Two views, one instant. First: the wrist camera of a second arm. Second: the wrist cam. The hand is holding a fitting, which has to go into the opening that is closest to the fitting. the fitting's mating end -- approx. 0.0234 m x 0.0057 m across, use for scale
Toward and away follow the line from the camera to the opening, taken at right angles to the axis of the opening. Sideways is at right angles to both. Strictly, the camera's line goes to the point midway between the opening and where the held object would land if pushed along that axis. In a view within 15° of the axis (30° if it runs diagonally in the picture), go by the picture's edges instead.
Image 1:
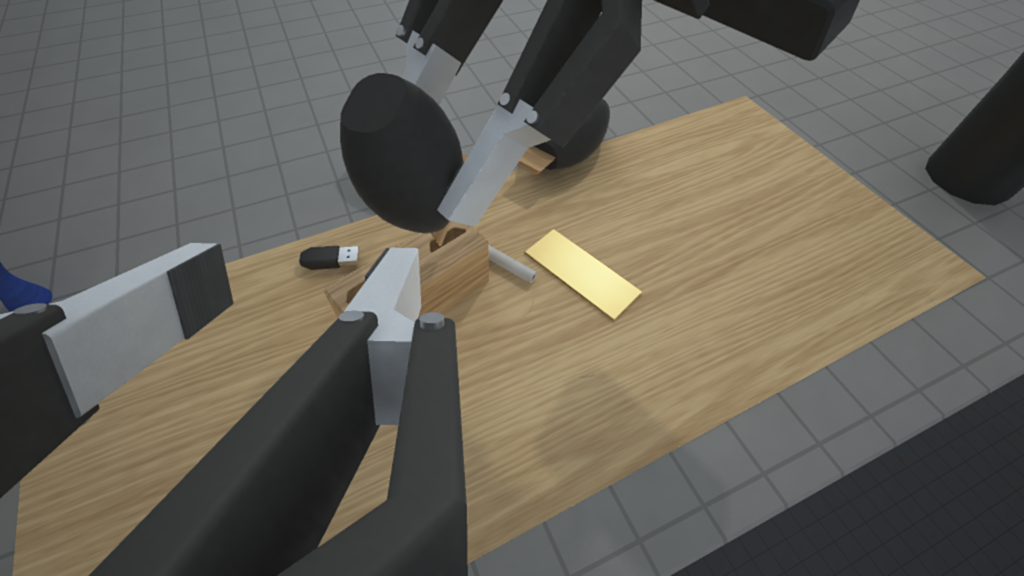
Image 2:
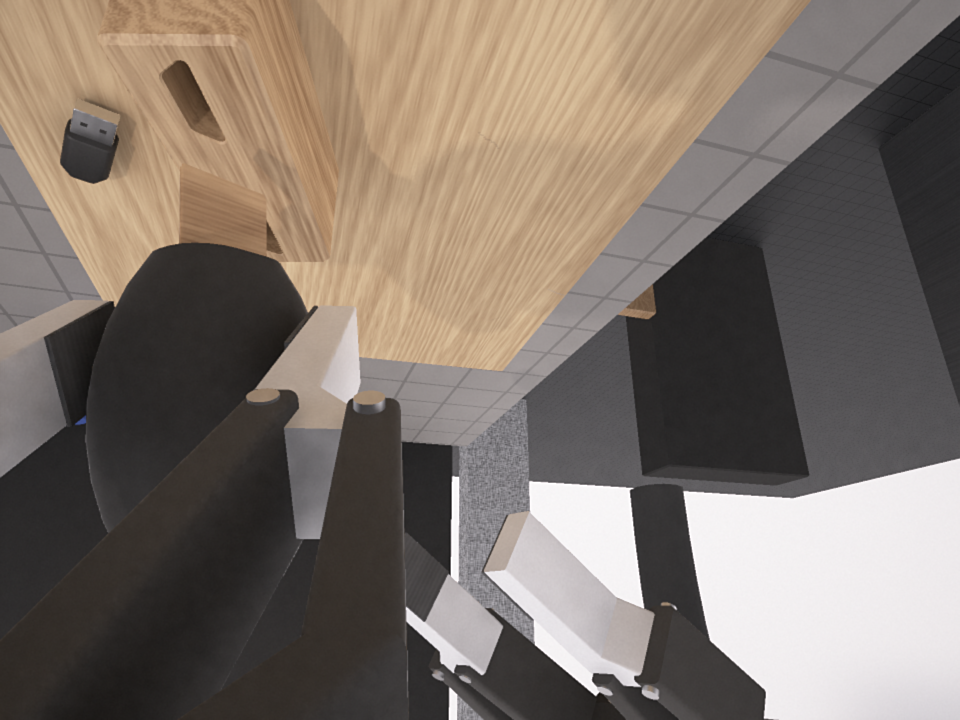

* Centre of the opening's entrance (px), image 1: (445, 237)
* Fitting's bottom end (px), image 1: (444, 226)
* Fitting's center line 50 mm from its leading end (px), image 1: (411, 169)
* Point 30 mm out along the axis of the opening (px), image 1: (440, 199)
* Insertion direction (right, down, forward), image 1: [-0.01, 0.58, 0.82]
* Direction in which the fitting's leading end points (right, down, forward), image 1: [0.16, 0.38, 0.91]
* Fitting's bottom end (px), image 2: (219, 182)
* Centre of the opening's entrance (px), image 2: (191, 105)
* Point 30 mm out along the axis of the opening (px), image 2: (168, 211)
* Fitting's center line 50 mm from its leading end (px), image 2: (218, 398)
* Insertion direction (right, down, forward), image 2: [0.00, -0.92, 0.39]
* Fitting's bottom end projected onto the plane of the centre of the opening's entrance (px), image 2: (231, 120)
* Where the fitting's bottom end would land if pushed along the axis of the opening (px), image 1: (447, 249)
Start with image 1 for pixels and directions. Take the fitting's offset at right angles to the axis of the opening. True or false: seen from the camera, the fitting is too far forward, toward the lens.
True
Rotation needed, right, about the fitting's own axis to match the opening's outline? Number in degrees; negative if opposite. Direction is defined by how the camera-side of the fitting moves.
-30
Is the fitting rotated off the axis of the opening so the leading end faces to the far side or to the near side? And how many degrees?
Far side, 11°
